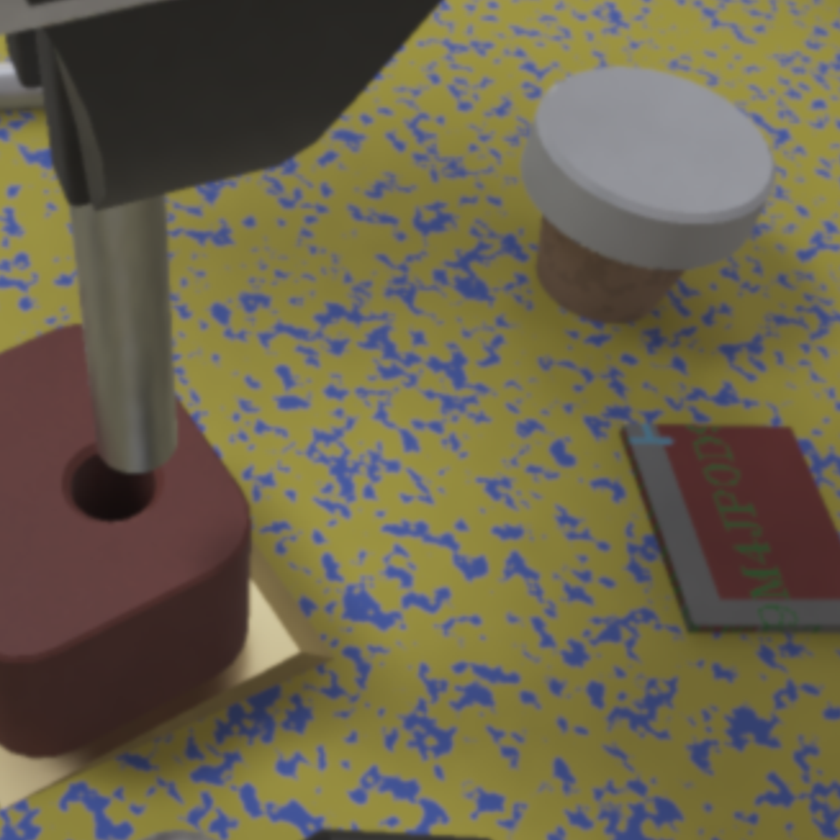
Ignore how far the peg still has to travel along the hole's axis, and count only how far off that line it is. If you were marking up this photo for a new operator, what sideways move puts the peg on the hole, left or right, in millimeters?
Left, 2.7 mm

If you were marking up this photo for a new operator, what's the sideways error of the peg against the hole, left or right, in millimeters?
Right, 2.7 mm

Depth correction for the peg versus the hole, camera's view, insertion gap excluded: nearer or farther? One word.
farther

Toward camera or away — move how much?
9.1 mm away from the camera.

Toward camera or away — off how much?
9.1 mm toward the camera.
